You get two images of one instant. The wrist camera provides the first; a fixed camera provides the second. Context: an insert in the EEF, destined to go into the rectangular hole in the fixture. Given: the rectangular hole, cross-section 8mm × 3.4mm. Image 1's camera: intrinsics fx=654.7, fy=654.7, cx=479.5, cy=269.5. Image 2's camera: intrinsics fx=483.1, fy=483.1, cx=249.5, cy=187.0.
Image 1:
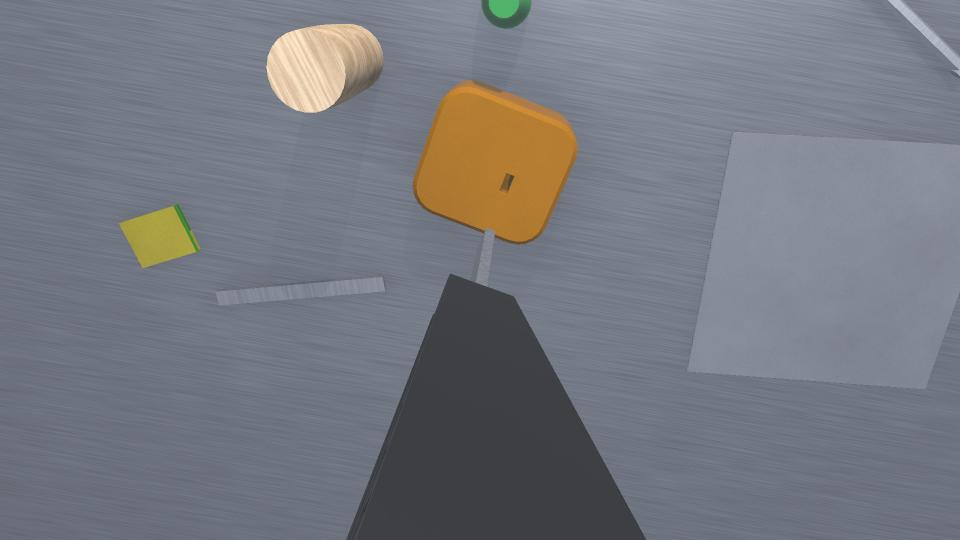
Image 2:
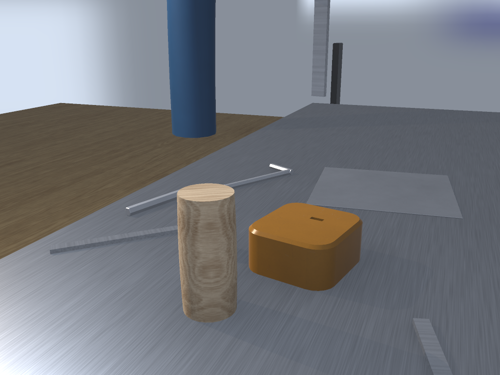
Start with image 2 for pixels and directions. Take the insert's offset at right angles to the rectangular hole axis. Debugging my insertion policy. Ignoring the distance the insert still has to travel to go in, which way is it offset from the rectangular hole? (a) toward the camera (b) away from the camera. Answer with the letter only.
a
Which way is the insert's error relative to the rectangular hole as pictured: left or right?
Left
